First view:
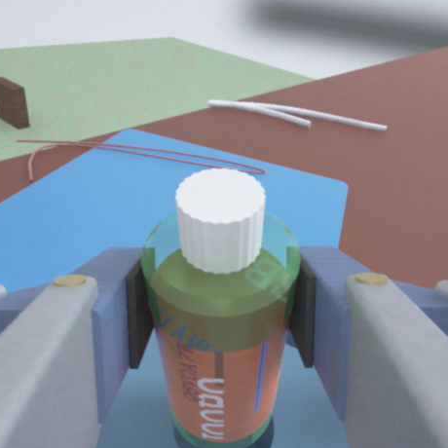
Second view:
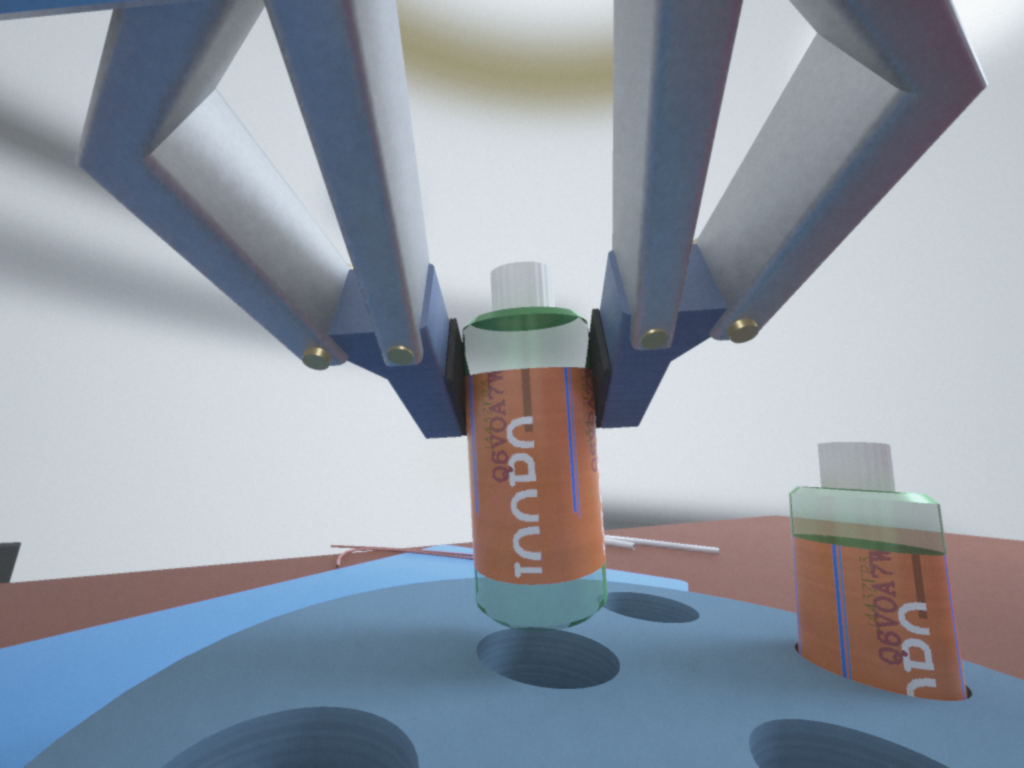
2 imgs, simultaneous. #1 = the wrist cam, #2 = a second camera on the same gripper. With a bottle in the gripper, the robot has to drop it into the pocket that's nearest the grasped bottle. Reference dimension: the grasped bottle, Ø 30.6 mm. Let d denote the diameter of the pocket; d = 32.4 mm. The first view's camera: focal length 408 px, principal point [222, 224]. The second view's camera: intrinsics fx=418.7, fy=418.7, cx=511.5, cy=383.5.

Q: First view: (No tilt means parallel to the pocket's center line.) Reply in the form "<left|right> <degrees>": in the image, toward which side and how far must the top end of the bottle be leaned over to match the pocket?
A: right 5
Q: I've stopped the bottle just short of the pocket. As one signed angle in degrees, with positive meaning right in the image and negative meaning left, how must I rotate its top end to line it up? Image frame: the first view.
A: 5°
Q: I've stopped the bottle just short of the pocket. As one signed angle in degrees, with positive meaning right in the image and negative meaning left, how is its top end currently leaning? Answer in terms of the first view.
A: -5°
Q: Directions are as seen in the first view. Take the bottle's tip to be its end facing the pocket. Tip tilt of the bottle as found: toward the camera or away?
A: As found, the tip is tilted 10° away from the camera.
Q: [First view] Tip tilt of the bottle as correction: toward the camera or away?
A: As correction, the tip should be tilted 10° toward the camera.
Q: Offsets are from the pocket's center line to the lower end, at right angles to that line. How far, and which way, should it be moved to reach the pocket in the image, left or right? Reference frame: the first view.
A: 2 mm right
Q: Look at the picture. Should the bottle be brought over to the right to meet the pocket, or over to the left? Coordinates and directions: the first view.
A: right
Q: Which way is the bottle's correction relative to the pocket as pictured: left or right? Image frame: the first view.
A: Right
